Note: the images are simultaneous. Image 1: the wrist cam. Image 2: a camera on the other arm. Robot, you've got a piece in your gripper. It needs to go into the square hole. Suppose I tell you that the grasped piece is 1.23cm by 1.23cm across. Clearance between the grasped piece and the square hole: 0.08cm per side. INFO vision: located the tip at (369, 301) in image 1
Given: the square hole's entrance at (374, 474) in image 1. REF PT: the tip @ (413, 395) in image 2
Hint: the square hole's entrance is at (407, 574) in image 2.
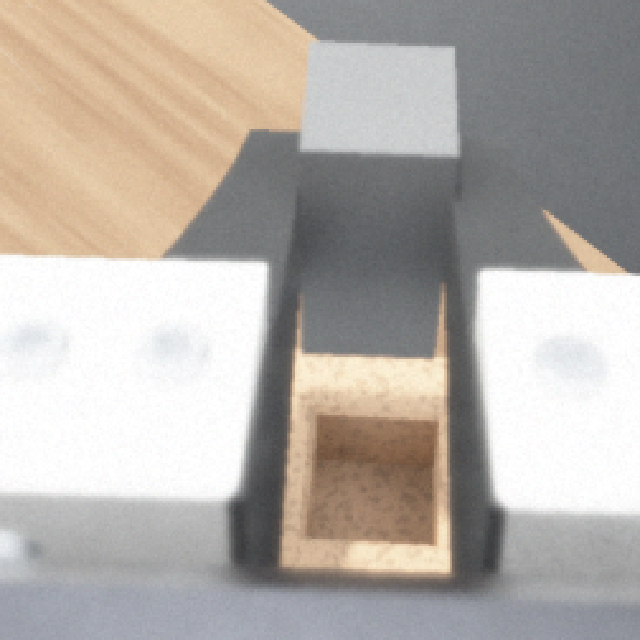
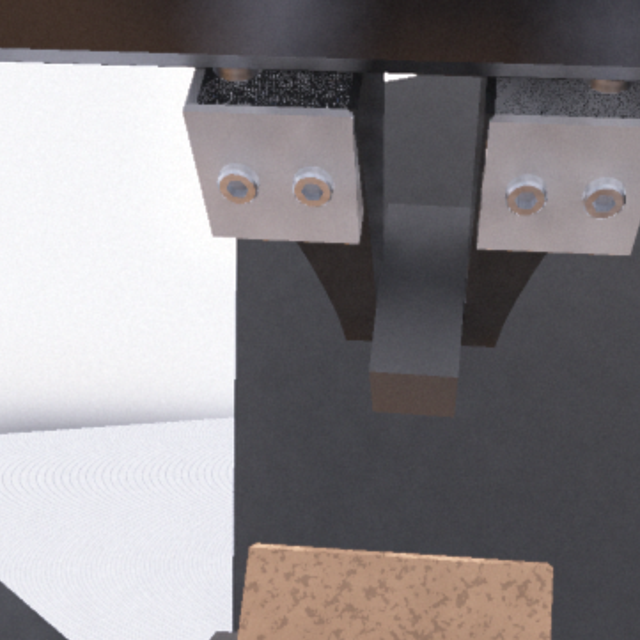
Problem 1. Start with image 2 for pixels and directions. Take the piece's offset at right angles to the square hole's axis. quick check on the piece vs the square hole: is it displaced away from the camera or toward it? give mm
away from the camera, 4.5 mm
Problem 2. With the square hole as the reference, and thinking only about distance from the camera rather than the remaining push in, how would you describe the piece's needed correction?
Closer to the camera
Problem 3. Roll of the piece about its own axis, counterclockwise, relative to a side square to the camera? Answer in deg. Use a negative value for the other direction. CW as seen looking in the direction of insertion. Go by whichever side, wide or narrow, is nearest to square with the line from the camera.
-2
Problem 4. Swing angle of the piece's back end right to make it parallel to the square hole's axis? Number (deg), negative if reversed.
-1
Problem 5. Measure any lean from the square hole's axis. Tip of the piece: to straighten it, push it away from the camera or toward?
Away
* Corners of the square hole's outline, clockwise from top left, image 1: (316, 410), (439, 418), (438, 543), (305, 535)
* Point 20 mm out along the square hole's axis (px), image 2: (418, 432)
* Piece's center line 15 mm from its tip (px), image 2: (421, 305)
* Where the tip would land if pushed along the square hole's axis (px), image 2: (398, 580)
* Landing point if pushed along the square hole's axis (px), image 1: (364, 434)
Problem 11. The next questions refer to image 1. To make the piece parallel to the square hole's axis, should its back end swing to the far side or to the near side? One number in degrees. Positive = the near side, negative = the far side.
4
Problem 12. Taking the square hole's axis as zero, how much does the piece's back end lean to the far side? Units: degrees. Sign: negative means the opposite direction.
4
